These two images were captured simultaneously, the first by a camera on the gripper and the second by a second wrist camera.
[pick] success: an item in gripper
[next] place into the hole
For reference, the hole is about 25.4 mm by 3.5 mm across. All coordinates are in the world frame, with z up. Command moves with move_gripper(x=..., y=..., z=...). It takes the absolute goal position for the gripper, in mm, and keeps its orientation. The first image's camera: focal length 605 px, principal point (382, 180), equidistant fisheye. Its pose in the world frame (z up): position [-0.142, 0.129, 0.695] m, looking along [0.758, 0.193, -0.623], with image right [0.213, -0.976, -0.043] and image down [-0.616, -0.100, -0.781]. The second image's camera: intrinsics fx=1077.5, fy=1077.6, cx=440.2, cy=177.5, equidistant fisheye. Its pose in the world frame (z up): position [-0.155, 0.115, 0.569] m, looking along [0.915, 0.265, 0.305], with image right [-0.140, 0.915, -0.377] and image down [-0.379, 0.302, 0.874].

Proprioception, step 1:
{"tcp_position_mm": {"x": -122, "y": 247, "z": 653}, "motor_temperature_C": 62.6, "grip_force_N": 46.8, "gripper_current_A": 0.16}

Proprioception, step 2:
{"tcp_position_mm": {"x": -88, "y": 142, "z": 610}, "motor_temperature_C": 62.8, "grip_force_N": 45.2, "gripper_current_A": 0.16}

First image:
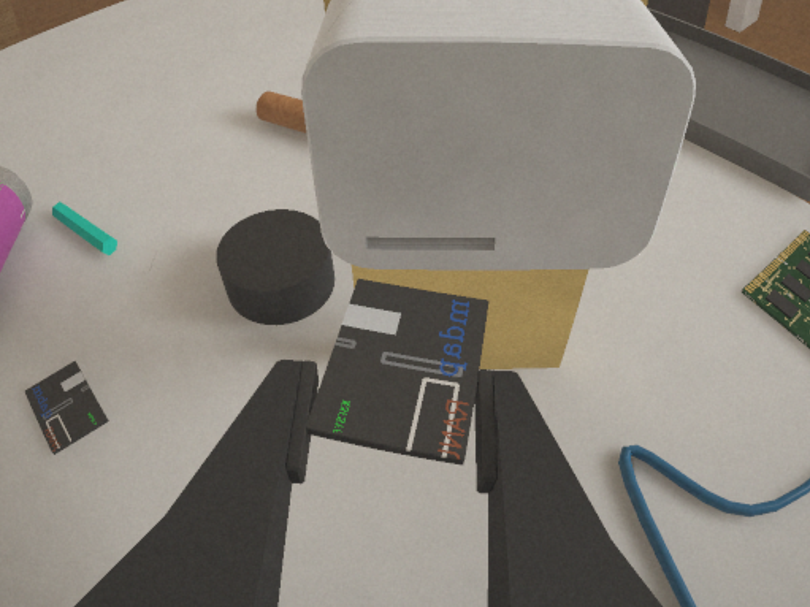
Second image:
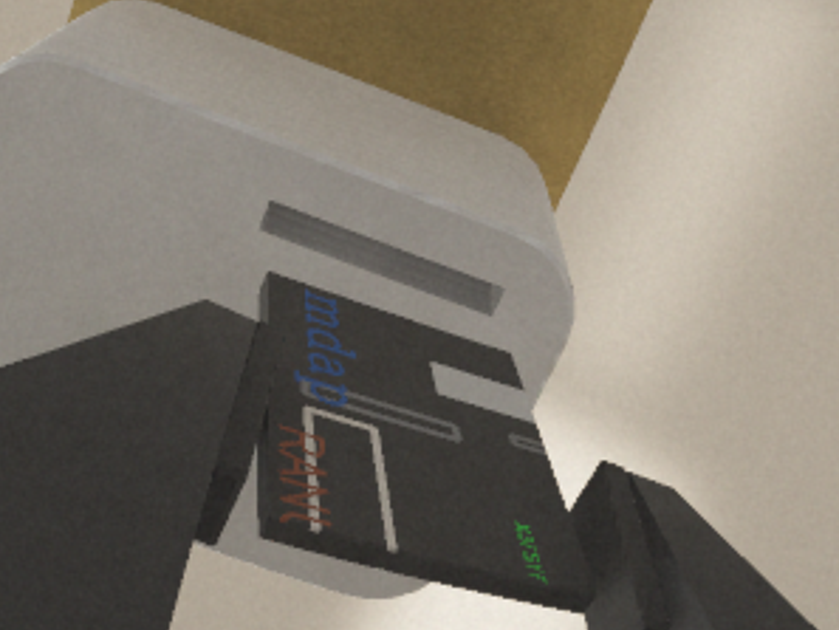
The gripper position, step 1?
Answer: {"x": -122, "y": 247, "z": 653}

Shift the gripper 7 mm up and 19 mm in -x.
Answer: move_gripper(x=-107, y=142, z=617)

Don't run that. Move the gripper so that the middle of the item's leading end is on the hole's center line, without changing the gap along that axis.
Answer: move_gripper(x=-88, y=141, z=610)

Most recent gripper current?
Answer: 0.16 A
